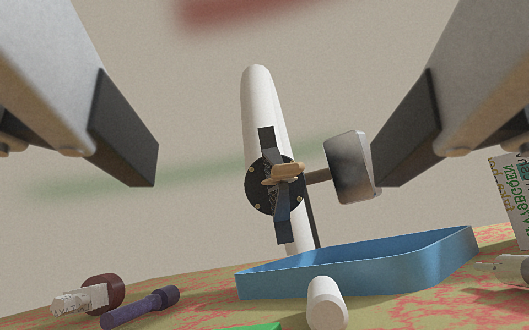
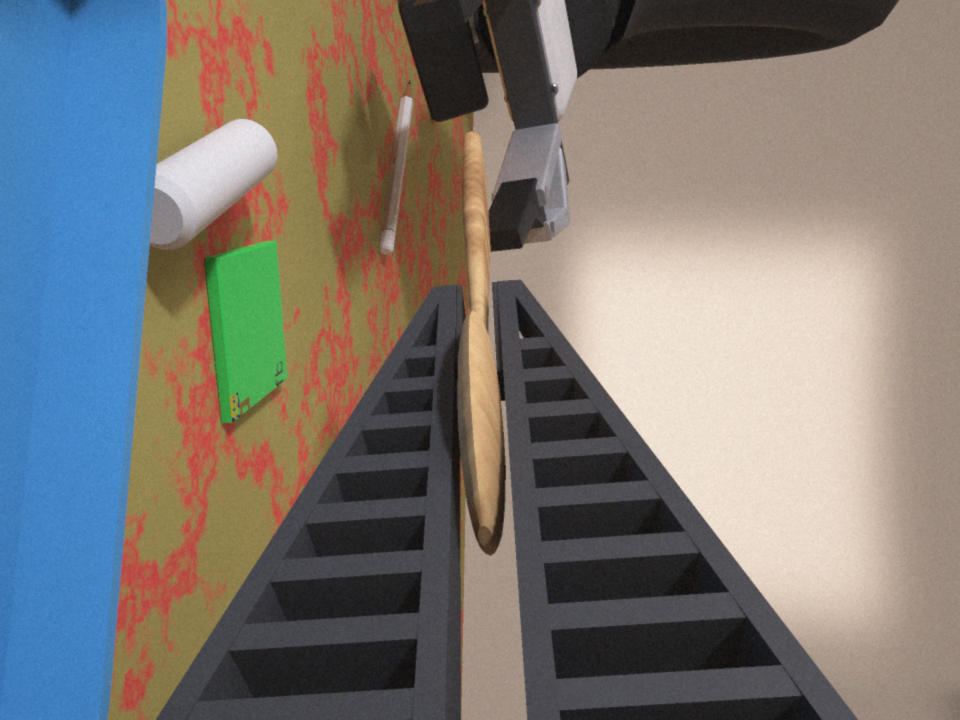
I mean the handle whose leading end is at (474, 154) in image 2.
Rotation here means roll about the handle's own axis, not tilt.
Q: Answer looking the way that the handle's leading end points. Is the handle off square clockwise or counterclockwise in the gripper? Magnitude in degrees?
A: counterclockwise, 2 degrees
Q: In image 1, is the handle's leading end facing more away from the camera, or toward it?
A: toward
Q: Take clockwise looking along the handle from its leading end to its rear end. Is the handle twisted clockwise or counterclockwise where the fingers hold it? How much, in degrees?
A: clockwise, 2 degrees
